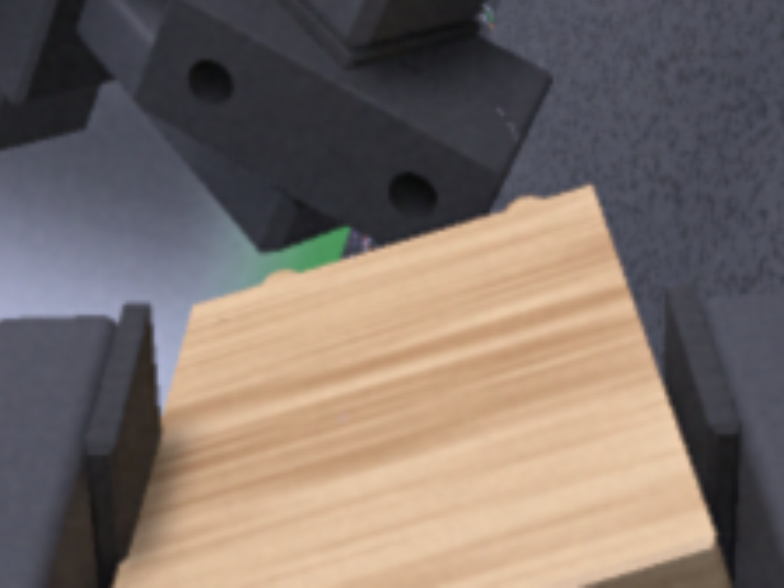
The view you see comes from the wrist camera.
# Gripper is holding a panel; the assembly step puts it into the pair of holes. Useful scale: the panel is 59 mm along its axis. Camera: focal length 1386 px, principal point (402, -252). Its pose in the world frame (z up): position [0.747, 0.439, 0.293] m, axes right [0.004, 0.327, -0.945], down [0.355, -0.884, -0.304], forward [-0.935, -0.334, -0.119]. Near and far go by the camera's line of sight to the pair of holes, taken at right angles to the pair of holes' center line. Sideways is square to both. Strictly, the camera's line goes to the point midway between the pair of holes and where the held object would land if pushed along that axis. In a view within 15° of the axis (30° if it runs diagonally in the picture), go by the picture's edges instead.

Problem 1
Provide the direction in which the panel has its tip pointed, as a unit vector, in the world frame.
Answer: [-0.97, -0.25, -0.08]

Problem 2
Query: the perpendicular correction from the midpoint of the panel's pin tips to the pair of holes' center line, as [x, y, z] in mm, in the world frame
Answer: [-5.3, -0.3, 14.7]

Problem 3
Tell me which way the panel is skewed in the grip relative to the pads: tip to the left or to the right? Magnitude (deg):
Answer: 0 degrees

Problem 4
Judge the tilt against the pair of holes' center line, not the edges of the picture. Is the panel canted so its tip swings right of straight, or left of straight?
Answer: Left

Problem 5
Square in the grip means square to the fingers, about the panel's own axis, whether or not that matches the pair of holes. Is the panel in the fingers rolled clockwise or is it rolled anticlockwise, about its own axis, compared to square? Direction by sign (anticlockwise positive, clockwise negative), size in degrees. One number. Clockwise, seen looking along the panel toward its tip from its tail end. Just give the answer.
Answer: +16

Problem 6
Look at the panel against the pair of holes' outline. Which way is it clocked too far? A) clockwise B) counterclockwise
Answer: B

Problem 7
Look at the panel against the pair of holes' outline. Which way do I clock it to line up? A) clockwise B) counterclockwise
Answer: A

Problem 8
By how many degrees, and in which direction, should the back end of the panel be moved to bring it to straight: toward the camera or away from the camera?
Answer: 17°, away from the camera

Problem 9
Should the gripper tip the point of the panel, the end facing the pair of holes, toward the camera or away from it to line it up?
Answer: Toward the camera
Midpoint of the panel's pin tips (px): (407, 256)
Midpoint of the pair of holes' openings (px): (310, 138)
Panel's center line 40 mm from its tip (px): (415, 513)
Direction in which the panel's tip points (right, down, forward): [-0.01, -0.10, 1.00]
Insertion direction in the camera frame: [0.32, -0.23, 0.92]
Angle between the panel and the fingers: 10 degrees
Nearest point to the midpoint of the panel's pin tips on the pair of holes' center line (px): (272, 186)
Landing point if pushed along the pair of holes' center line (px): (437, 203)
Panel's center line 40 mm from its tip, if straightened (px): (239, 562)
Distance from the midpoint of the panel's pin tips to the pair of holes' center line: 15.6 mm
